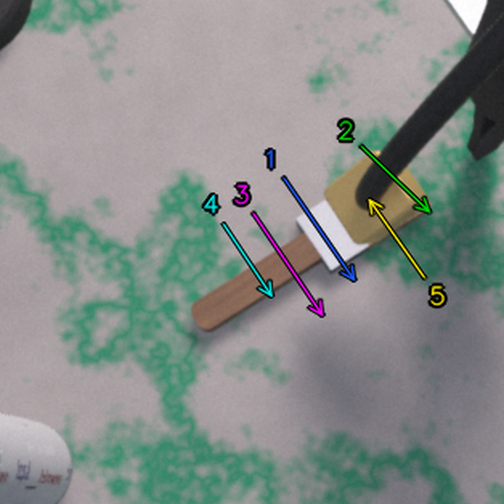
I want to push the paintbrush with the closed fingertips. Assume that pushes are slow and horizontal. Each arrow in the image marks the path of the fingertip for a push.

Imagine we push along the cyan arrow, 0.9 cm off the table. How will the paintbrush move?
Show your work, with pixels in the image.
The push goes from [223, 223] to [271, 295].
In the image, it goes mostly down.
The center of mass is at [320, 242].
The push's line passes left of the center of mass.
Pushing down, left of the center of mass, turns it counterclockwise.
Answer: It slides, and turns counterclockwise by about 20° (seen from above).
